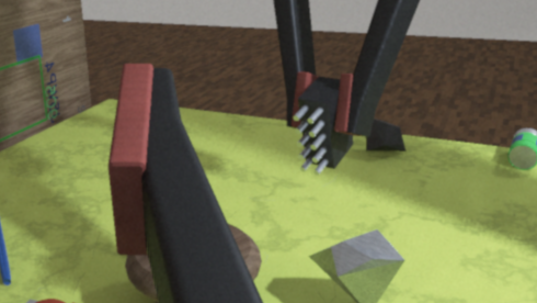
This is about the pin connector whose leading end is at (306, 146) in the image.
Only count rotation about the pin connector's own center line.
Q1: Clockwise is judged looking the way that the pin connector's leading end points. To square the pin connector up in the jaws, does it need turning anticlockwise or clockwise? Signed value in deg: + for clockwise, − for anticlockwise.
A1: 6

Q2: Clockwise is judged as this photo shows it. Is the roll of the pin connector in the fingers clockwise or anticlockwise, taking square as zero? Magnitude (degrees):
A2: clockwise, 6°

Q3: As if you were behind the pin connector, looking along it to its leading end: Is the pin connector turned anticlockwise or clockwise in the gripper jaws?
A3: anticlockwise

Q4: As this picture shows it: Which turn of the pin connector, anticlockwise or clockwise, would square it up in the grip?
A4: anticlockwise
